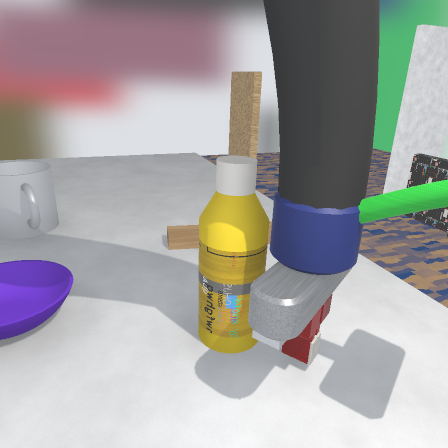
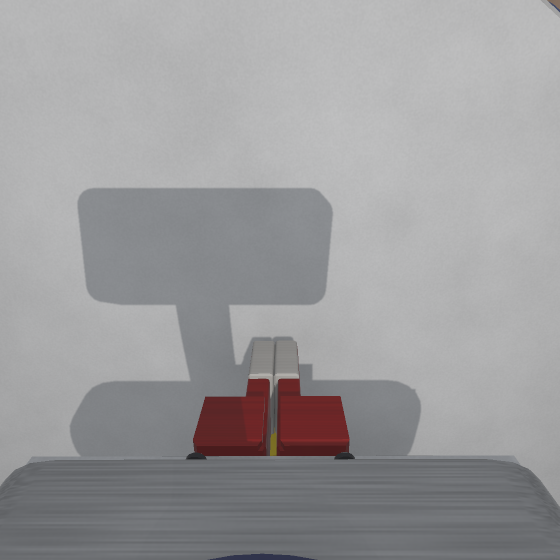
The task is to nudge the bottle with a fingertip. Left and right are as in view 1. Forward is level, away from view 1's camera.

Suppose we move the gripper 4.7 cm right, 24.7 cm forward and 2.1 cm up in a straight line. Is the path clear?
No
